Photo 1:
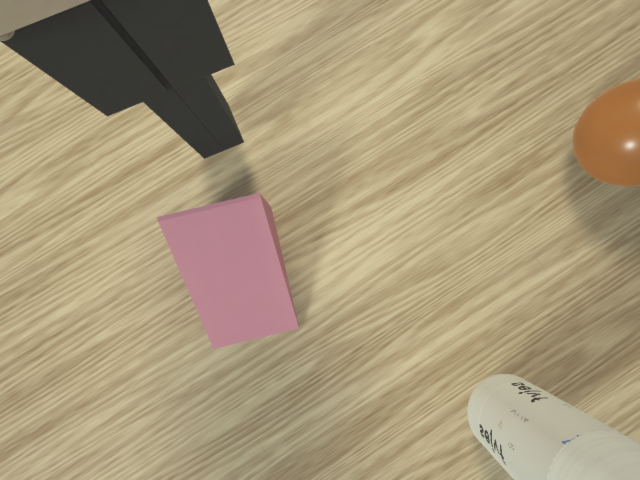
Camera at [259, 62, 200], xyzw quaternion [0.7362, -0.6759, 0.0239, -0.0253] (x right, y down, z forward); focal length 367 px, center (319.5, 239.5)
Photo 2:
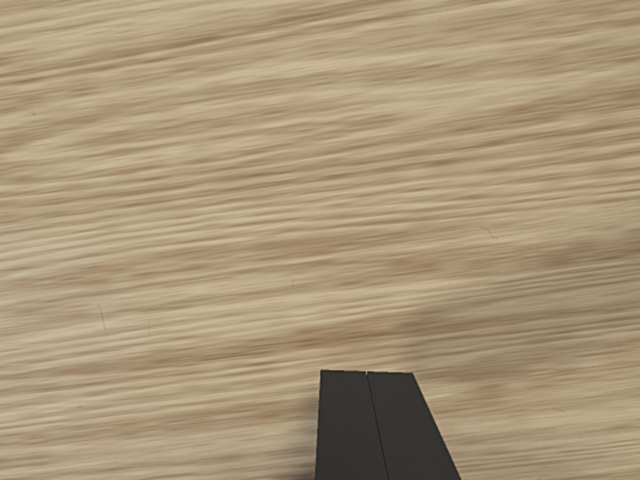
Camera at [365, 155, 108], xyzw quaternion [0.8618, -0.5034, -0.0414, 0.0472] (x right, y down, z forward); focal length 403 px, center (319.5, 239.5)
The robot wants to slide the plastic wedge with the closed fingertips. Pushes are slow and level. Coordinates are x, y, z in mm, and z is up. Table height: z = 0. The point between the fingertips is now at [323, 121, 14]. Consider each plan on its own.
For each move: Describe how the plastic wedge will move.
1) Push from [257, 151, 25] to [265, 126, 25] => It slides, and turns clockwise by about 10° (seen from above).
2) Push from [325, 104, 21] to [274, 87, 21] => It slides, and turns clockwise by about 30° (seen from above).
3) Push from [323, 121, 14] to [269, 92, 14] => It slides, and turns clockwise by about 20° (seen from above).
